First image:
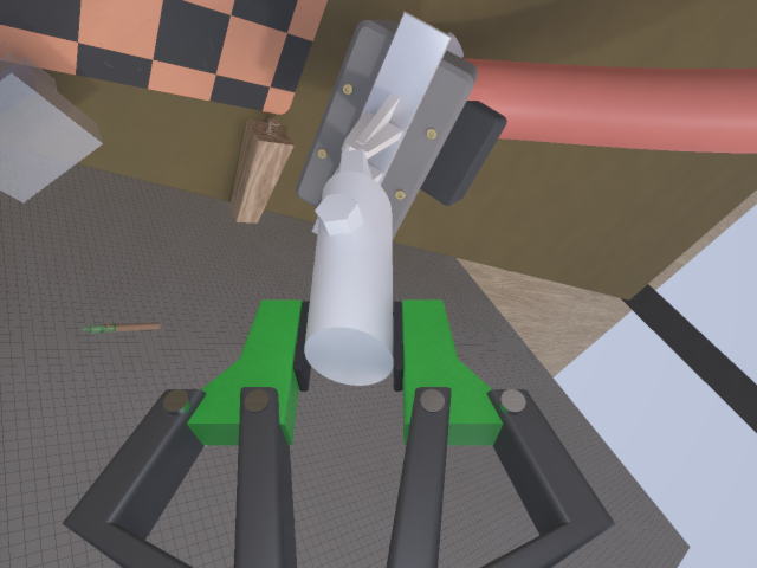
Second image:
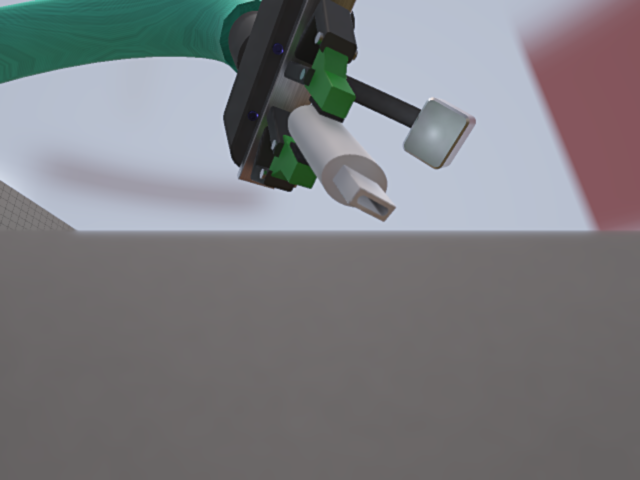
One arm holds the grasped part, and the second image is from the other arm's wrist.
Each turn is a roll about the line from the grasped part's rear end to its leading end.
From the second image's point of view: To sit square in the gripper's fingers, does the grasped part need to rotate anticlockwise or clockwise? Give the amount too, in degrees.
Anticlockwise, 11.0°
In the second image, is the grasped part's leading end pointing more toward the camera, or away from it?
Toward
